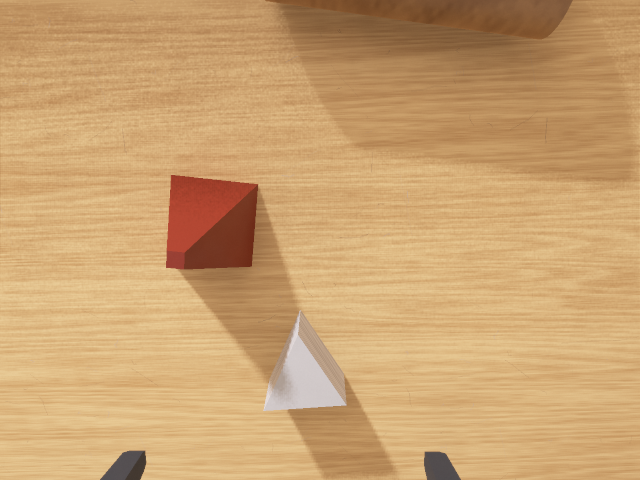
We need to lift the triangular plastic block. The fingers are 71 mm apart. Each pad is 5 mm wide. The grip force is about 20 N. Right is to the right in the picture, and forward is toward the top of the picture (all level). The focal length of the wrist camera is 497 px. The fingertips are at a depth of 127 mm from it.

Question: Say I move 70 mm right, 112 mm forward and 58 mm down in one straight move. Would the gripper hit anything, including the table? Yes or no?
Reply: No

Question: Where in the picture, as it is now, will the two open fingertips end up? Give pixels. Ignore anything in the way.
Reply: (402, 21) and (631, 22)

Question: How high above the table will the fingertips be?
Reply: 36 mm

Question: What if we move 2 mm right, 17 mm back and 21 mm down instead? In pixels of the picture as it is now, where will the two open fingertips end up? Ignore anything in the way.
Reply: (179, 458) and (412, 459)

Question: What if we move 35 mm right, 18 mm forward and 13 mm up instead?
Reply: (279, 423) and (600, 424)

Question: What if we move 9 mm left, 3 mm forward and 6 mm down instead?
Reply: (120, 430) and (387, 431)

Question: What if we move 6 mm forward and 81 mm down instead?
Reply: (211, 310) and (385, 311)

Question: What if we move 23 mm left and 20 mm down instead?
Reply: (91, 409) and (331, 410)
